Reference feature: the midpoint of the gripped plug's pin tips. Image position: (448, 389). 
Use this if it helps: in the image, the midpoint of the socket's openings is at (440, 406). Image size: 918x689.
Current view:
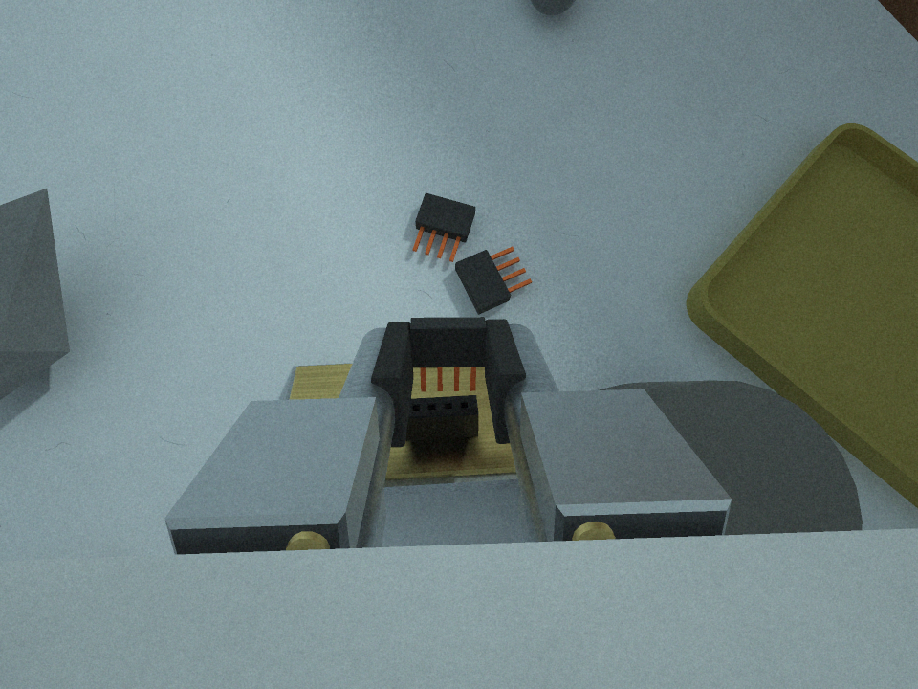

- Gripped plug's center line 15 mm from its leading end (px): (448, 349)
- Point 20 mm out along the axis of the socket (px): (438, 360)
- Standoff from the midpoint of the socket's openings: 5.5 mm
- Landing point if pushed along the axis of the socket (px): (448, 401)
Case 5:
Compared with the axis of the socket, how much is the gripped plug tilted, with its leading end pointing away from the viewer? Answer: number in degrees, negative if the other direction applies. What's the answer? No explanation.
-10
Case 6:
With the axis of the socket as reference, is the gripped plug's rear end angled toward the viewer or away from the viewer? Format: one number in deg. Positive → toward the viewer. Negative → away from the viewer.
-10
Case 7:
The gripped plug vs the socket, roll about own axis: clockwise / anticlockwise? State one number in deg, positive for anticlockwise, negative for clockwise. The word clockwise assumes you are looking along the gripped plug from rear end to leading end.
-2
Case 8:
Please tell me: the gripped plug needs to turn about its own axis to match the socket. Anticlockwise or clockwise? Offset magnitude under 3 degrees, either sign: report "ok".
ok
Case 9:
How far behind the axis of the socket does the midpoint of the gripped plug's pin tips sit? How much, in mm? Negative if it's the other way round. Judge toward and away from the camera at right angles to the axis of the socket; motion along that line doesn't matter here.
1.7
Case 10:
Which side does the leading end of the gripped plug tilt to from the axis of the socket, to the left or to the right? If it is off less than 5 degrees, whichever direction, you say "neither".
neither
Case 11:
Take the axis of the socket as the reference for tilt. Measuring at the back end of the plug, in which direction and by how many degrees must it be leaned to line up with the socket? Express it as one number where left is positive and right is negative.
+2°
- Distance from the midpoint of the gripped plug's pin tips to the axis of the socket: 3.2 mm
